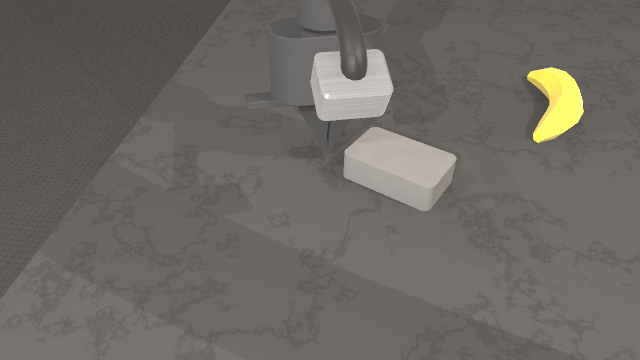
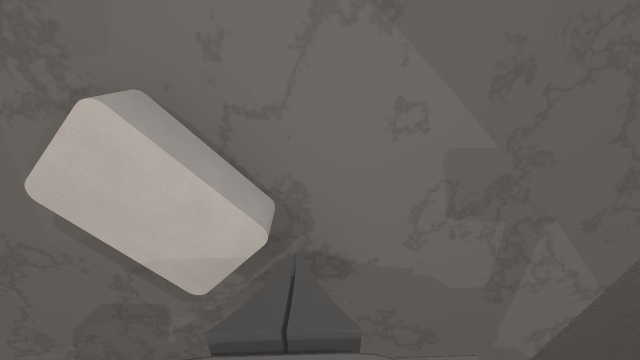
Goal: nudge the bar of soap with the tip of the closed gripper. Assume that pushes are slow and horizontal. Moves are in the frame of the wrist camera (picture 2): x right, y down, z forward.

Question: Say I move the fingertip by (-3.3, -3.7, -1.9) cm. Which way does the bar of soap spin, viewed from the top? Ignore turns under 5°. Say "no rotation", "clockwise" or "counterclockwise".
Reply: counterclockwise

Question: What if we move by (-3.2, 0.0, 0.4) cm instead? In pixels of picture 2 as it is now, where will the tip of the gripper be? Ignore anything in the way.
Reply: (234, 261)
